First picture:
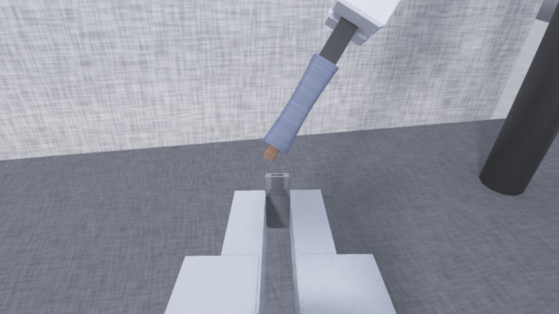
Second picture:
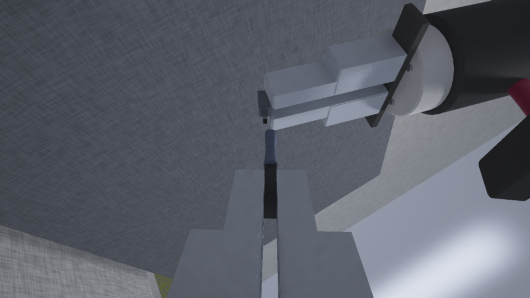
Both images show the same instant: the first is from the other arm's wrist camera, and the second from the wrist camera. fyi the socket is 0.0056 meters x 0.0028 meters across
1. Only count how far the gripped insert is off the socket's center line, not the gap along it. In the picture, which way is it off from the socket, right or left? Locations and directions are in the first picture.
left
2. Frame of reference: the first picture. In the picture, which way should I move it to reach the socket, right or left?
right
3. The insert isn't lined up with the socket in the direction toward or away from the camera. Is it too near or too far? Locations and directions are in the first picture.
Too near
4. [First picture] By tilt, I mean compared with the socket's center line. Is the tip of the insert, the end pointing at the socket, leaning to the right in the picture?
No
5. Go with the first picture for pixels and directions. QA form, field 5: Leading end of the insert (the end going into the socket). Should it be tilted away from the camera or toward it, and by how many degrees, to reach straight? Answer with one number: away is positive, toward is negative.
5°
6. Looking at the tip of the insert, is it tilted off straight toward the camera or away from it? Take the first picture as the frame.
Toward
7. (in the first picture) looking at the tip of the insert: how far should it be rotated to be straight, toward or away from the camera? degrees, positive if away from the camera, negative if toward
+5°
